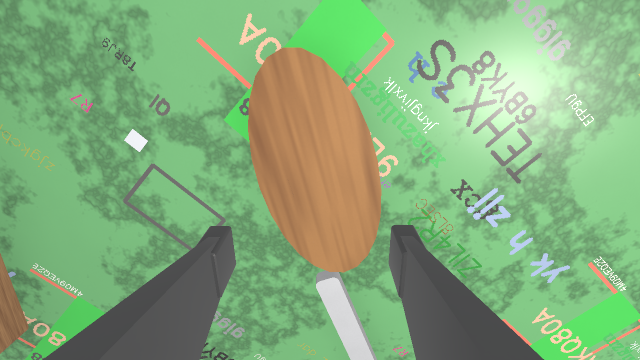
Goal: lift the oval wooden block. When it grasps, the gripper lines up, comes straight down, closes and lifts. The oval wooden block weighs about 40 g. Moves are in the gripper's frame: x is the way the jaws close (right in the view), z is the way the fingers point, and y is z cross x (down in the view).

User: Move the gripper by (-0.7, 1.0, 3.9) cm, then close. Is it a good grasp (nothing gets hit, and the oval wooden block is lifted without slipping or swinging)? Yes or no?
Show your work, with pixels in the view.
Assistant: Open fingertips: (242, 220) and (360, 220)
Their height above the table: 0.7 cm
Way in: a finger hits the oval wooden block at (374, 239).
Answer: No
